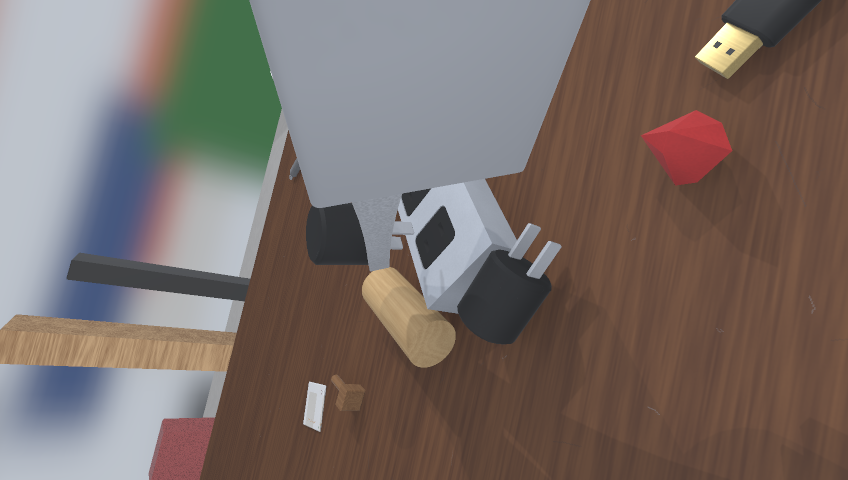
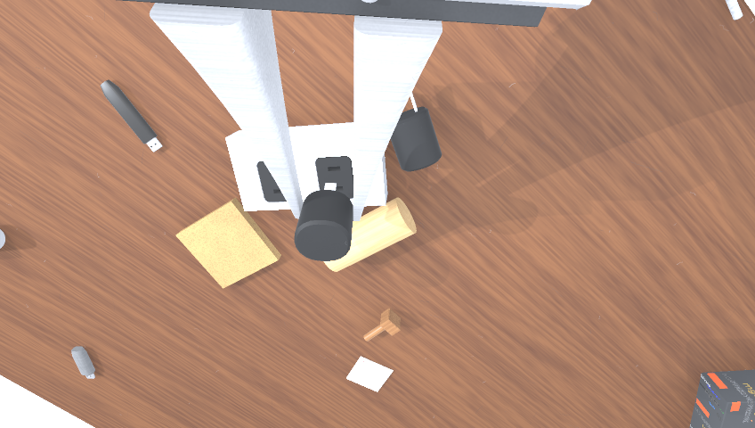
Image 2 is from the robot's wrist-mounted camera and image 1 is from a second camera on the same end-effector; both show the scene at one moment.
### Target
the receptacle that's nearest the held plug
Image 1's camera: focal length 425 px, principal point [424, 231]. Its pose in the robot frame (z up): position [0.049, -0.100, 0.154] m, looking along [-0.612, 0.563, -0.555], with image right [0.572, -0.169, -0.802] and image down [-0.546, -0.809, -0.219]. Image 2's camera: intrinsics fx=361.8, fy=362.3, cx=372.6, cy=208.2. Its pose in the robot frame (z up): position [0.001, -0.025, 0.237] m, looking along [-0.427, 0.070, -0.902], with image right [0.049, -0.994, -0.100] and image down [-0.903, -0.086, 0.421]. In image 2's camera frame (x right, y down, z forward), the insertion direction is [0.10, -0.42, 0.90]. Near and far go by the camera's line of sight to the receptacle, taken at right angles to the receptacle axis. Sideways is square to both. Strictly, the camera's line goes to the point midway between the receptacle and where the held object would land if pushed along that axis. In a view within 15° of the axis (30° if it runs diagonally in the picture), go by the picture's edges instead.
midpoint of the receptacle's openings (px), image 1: [433, 237]
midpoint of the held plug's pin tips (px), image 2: [331, 193]

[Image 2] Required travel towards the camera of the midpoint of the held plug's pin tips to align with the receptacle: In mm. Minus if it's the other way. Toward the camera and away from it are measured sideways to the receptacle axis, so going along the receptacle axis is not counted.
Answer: 3.5

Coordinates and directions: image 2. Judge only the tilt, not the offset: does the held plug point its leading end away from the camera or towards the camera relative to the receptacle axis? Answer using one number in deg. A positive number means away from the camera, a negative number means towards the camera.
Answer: -5.3

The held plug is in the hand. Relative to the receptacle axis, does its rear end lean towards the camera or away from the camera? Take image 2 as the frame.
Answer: away

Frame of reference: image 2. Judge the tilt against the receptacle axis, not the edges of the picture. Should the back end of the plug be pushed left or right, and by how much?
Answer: Left, 9.7°

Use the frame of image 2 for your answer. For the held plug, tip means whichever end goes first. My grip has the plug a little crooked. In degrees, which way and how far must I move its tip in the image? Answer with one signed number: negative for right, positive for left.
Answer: -9.7°
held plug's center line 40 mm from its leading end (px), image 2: [323, 236]
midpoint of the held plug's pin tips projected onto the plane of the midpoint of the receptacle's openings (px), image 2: [335, 184]
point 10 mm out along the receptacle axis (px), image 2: [332, 184]

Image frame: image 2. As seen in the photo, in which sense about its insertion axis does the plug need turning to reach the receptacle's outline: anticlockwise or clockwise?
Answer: anticlockwise

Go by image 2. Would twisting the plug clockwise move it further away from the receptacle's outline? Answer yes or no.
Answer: Yes
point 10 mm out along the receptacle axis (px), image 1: [417, 233]
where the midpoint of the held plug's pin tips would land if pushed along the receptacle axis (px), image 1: [429, 241]
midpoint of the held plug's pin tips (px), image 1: [407, 236]
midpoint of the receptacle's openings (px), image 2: [335, 178]
